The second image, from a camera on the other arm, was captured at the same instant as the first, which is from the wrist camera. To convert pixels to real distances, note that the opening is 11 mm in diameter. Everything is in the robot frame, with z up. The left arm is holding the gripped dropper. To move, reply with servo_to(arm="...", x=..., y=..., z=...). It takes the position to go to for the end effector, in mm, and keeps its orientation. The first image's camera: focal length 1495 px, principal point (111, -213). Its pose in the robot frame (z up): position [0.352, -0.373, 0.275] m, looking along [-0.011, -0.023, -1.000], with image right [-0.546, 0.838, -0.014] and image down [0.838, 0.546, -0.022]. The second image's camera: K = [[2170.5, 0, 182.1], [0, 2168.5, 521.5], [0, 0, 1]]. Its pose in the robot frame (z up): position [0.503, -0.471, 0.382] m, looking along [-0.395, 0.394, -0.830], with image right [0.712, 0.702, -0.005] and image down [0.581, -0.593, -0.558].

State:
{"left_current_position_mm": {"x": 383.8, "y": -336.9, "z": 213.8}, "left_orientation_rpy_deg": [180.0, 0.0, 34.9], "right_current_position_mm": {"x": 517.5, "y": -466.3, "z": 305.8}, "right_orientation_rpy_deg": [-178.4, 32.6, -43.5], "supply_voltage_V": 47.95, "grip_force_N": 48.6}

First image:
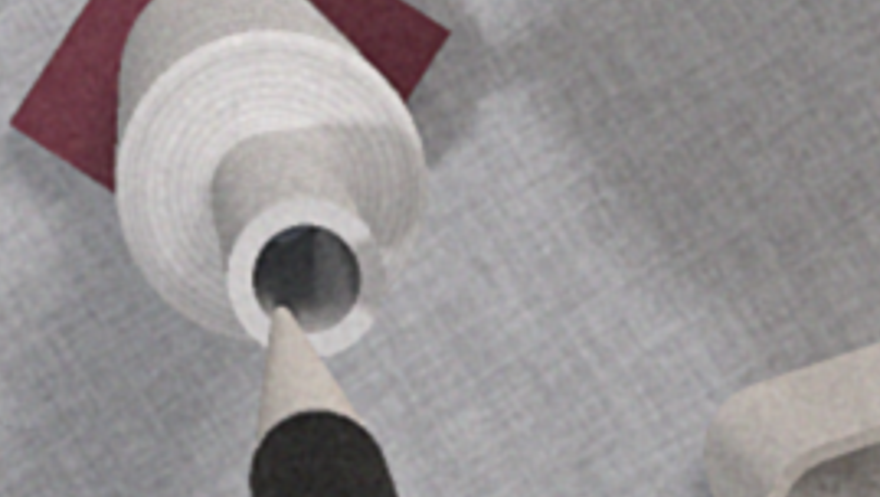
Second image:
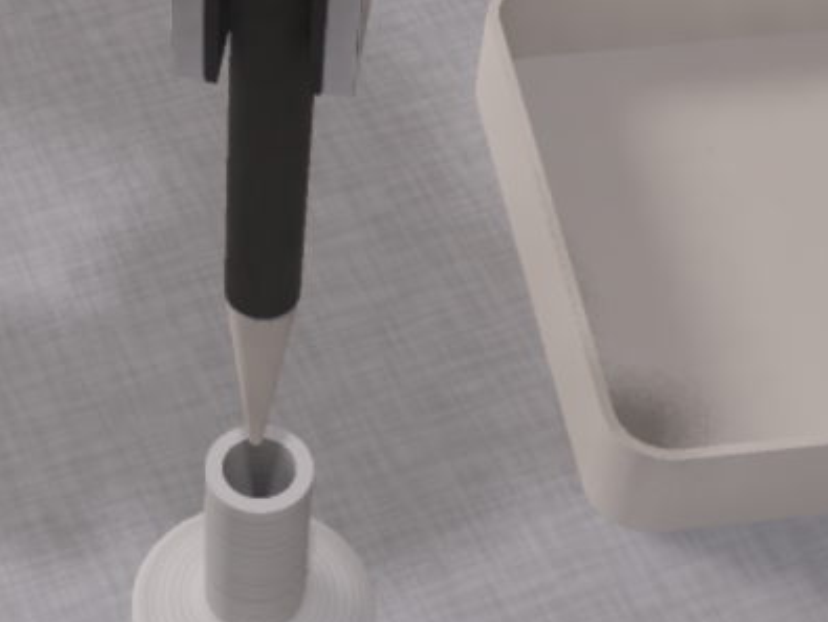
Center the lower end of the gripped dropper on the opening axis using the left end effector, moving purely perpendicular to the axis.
servo_to(arm="left", x=381.8, y=-333.7, z=213.8)
